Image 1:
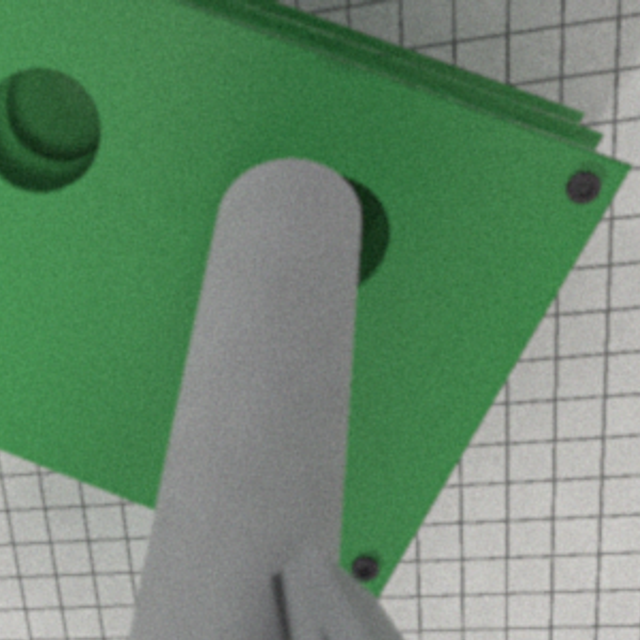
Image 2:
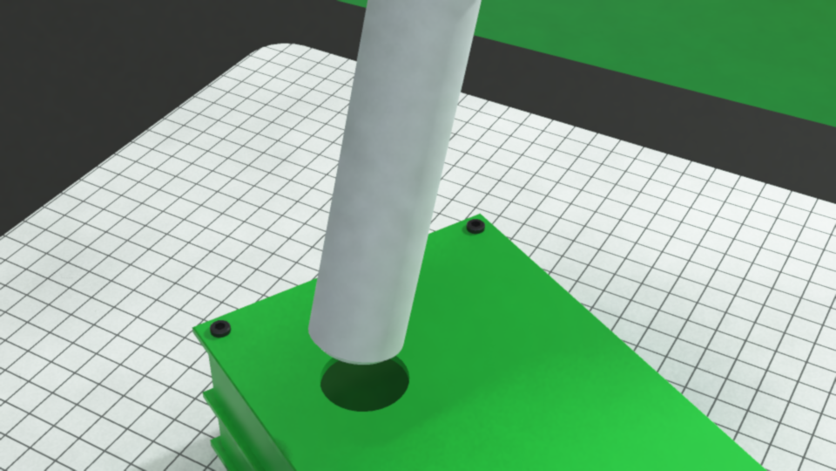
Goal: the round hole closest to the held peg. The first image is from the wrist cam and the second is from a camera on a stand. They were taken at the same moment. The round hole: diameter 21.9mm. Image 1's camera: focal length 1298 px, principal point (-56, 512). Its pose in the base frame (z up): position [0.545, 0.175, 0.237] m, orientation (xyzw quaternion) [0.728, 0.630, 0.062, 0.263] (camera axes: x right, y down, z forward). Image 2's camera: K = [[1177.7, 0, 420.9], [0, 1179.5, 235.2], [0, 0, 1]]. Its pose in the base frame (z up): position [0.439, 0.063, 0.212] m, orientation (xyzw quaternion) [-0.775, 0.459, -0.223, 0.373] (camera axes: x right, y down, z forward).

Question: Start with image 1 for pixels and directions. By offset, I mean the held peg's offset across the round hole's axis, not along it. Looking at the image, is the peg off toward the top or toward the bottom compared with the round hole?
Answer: It's off toward the top of the image.
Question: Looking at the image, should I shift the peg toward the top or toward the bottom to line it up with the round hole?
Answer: Shift it toward the bottom of the image.
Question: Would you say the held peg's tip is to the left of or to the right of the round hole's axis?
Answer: Left
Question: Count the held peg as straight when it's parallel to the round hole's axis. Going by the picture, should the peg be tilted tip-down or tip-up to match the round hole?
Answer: tip-down
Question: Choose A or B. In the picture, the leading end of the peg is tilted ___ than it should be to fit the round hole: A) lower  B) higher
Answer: B
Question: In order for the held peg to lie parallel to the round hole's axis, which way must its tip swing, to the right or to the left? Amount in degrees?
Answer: 1° left
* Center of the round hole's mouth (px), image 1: (324, 238)
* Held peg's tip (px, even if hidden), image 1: (289, 215)
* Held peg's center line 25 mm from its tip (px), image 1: (276, 306)
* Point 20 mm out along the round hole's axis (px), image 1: (325, 273)
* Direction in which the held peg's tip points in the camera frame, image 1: [0.26, -0.68, 0.69]
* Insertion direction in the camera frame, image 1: [0.24, -0.46, 0.85]
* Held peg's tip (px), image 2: (354, 342)
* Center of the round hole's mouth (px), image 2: (364, 378)
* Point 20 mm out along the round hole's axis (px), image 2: (362, 317)
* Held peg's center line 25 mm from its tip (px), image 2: (374, 244)
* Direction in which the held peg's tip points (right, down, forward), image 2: [-0.20, 0.87, 0.45]
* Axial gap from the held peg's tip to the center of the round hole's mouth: 23 mm
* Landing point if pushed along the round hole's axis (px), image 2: (357, 414)
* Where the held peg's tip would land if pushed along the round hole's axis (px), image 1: (291, 179)
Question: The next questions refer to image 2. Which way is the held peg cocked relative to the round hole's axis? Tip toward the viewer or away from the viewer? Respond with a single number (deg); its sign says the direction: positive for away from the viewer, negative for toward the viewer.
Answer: -10
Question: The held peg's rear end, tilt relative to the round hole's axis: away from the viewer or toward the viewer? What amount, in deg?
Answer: 10° away
